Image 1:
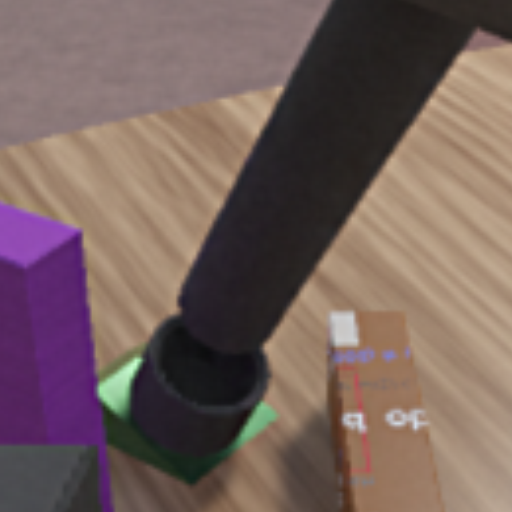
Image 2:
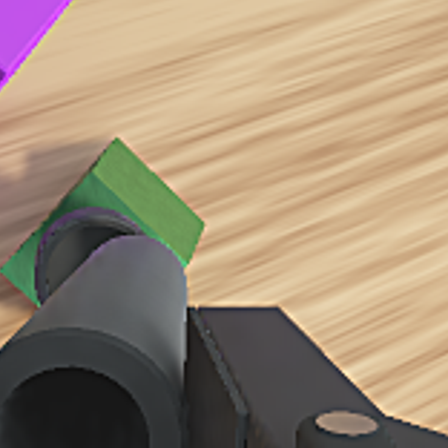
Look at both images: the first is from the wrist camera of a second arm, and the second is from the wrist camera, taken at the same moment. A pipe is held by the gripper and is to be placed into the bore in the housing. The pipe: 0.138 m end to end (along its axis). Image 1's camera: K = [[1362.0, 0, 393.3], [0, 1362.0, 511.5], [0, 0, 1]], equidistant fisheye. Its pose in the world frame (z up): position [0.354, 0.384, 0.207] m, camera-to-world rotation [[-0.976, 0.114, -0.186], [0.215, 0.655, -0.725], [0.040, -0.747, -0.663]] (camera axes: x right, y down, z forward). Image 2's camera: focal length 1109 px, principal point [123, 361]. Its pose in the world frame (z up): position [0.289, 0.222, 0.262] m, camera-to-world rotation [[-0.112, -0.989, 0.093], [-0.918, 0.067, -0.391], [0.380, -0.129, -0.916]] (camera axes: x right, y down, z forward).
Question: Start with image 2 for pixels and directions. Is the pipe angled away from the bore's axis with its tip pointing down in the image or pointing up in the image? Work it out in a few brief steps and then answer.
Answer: Tip at [133, 288]
50 mm back along its center line: [120, 320]
If it were straight, that would be at [157, 331]
The difference has a component of 10.5 px up in the image
At about 5.43 px/mm, that's 10.5 / 5.43 = 1.9 mm
Its rear end leans asin(1.9 / 50) = 2° that way, so its tip points down in the image
=> Down
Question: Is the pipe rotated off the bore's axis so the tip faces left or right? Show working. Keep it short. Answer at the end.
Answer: Tip at [133, 288]
50 mm back along its center line: [120, 320]
If it were straight, that would be at [157, 331]
The difference has a component of 36.3 px left
At about 5.5 px/mm, that's 36.3 / 5.5 = 6.6 mm
Its rear end leans asin(6.6 / 50) = 8° that way, so its tip points right
=> Right
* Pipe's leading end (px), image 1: [228, 307]
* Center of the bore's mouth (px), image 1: [210, 360]
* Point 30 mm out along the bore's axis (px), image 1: [254, 281]
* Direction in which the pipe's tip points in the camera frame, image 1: [-0.39, 0.38, 0.84]
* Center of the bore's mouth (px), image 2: [98, 278]
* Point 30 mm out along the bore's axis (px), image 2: [106, 299]
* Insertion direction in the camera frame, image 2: [-0.08, -0.22, 0.97]
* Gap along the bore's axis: 11.3 mm
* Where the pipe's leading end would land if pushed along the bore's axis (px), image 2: [129, 281]
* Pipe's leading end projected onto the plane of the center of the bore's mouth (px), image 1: [213, 336]
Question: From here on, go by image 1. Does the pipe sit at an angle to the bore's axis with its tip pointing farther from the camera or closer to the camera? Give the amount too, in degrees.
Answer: Farther, 8°
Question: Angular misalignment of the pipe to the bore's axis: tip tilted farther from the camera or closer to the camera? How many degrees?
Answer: Farther, 8°
